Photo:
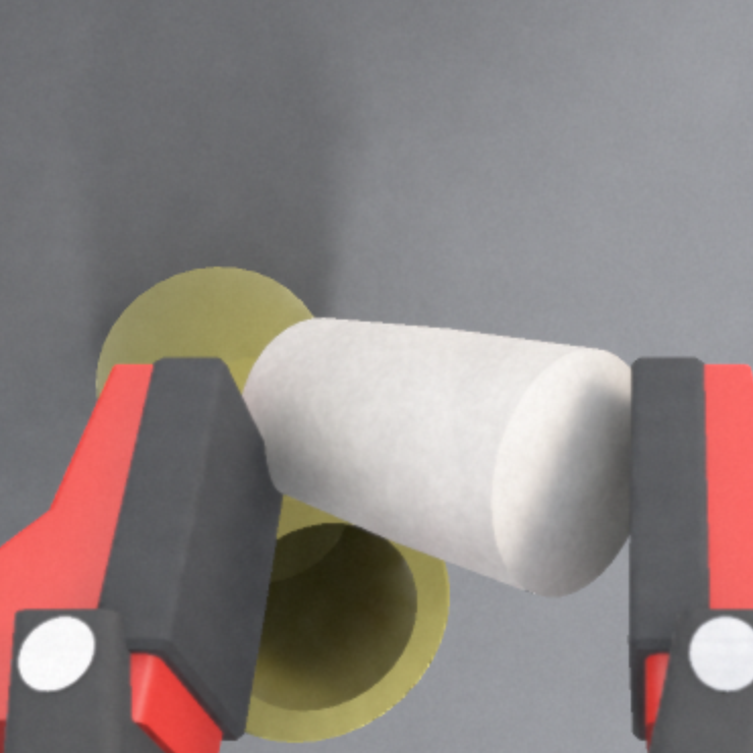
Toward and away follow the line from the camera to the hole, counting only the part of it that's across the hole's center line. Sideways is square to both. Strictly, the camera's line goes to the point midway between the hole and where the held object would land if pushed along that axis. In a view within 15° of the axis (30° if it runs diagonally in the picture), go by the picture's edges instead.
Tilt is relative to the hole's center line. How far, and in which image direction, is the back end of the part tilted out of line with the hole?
28° to the right
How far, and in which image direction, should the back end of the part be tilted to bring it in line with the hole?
28° to the left
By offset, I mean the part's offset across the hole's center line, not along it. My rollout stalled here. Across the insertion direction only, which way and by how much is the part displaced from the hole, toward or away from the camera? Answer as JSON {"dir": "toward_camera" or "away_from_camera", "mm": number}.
{"dir": "toward_camera", "mm": 20.2}
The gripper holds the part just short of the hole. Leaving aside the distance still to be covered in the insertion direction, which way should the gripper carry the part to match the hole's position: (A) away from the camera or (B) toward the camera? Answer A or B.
A
